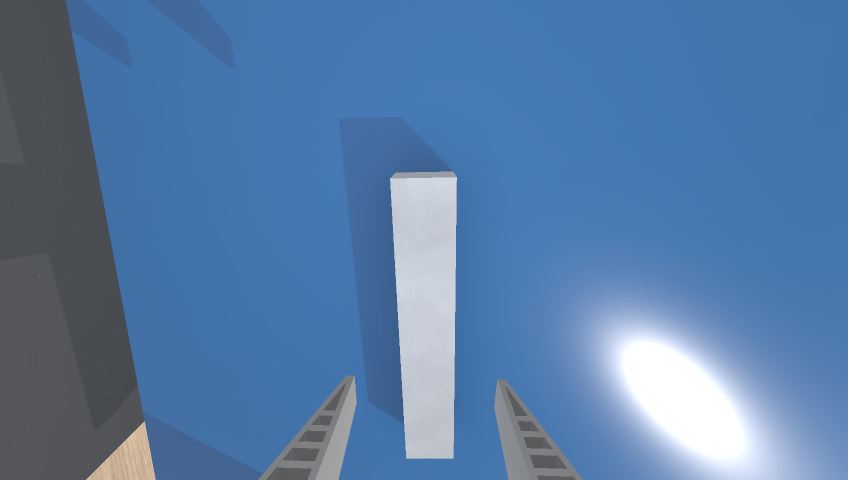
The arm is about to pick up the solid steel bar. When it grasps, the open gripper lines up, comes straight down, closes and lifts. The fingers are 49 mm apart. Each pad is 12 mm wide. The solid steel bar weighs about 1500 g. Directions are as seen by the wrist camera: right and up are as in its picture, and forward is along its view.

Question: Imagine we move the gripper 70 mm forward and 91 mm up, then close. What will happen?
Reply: It swings in the fingers, since they grip too far from its center of mass.

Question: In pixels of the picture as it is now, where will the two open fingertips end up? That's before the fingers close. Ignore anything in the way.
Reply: (382, 173) and (468, 174)

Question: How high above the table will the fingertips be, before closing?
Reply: 11 mm

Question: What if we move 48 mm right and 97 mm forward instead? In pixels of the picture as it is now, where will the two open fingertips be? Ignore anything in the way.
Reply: (460, 318) and (534, 320)

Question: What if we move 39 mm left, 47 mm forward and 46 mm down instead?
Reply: (298, 435) and (395, 437)

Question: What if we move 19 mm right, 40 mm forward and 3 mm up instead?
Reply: (414, 344) and (516, 346)
